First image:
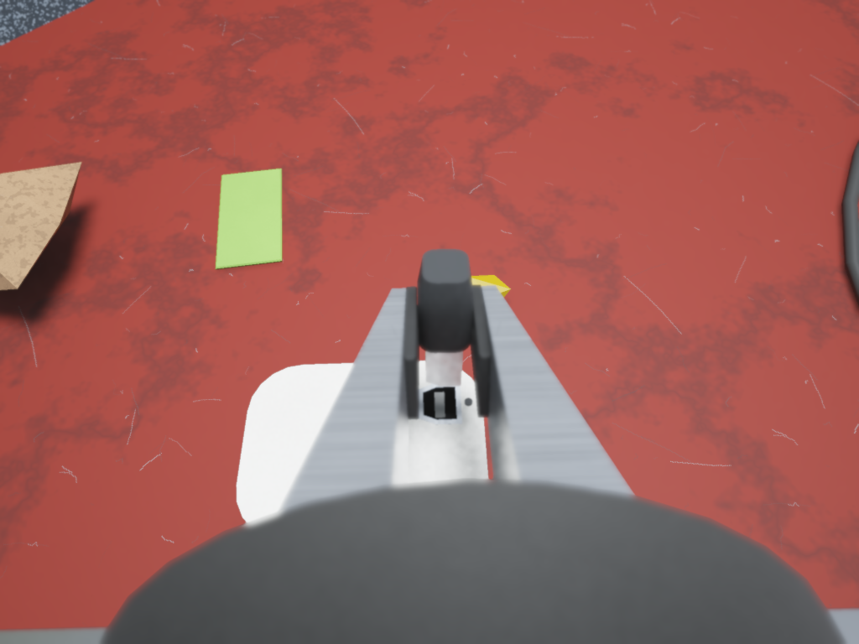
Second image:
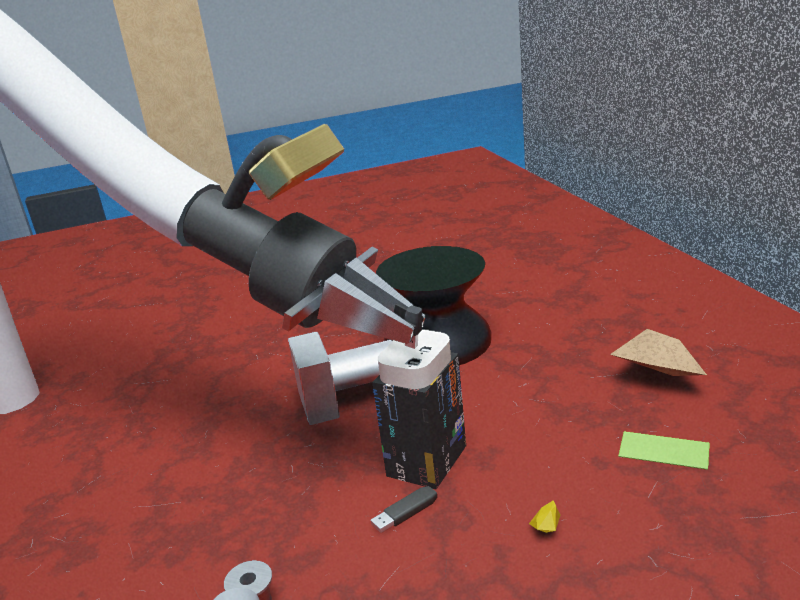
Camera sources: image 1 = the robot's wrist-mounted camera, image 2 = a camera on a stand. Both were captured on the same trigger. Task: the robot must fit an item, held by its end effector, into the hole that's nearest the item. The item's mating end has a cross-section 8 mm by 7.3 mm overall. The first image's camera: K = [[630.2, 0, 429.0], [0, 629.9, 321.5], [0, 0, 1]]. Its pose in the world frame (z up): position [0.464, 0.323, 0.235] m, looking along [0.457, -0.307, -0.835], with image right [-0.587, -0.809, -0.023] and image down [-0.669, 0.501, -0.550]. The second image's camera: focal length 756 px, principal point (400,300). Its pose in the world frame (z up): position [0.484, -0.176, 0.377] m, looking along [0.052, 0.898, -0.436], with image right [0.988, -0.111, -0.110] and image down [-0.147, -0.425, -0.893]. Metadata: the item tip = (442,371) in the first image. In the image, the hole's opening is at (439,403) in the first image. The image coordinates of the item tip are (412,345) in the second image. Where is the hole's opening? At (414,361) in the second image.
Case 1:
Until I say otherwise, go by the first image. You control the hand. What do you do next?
Tilt the item's upper end 11 degrees toward the viewer, pivoting on its lower end. Move the item 0.8 mm to the left. Then guide it straight in.

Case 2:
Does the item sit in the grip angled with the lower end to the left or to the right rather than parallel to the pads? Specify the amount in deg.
2 degrees left
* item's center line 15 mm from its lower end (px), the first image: (444,322)
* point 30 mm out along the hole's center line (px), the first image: (438,333)
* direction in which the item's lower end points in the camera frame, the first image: [0.00, 0.69, 0.72]
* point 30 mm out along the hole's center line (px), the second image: (409,324)
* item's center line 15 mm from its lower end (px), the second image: (413,327)
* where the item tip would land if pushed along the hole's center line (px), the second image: (414,362)
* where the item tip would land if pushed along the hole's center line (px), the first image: (443,401)

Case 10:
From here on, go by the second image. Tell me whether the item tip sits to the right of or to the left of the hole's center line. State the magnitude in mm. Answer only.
0.1 mm left

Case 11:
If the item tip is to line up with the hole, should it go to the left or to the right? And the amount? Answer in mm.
0.1 mm right

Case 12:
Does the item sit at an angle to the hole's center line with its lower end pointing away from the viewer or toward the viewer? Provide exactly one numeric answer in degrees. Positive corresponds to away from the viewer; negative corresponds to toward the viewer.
7

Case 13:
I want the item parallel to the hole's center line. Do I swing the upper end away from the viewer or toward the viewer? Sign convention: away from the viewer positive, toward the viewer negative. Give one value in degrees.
7
